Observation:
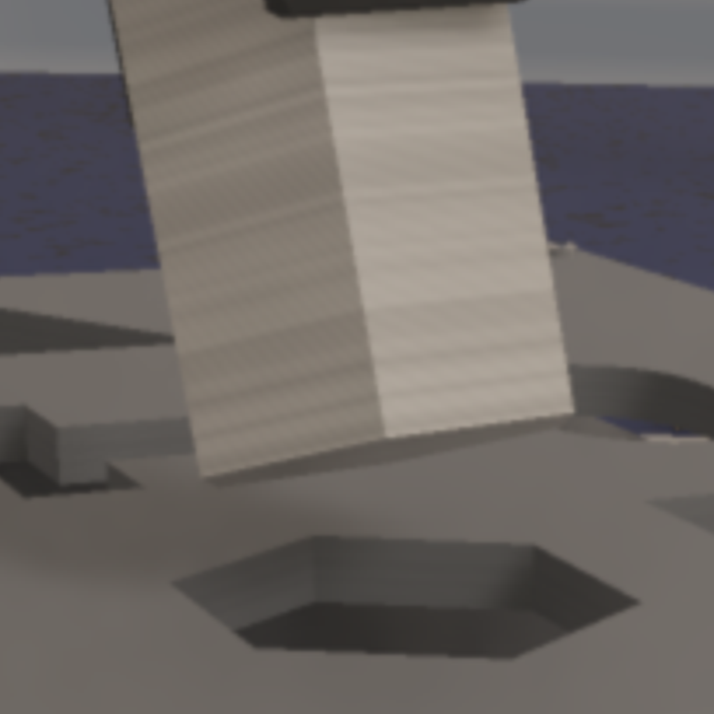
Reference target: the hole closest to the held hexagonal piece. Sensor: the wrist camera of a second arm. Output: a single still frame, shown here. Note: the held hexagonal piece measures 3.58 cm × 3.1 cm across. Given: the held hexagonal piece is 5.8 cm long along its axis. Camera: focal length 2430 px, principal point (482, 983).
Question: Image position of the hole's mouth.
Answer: (404, 592)
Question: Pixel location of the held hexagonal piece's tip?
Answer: (388, 451)
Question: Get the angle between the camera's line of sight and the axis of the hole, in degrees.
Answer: 74°
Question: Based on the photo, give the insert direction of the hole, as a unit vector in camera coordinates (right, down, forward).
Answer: [-0.02, 0.91, 0.42]
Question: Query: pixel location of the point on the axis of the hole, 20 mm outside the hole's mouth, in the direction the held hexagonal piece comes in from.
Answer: (406, 359)
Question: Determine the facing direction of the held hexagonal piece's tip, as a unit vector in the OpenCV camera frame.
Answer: [0.17, 0.97, 0.16]
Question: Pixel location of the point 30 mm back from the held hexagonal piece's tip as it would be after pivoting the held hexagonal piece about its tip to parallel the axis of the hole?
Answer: (390, 78)
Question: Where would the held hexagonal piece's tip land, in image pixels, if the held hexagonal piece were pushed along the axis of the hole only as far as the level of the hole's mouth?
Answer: (387, 588)
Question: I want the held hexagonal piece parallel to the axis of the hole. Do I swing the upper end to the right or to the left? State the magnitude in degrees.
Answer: right, 11°
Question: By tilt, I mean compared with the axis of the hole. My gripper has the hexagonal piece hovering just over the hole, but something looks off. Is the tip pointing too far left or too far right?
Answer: Too far right.
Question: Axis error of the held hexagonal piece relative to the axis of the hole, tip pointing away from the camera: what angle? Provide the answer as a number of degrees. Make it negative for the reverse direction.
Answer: -16
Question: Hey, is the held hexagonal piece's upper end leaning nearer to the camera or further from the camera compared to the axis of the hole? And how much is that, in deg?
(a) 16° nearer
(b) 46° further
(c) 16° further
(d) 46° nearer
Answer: c
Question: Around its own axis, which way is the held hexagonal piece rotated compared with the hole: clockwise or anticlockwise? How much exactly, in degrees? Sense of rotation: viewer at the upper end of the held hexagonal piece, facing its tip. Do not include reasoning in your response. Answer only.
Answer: clockwise, 23°
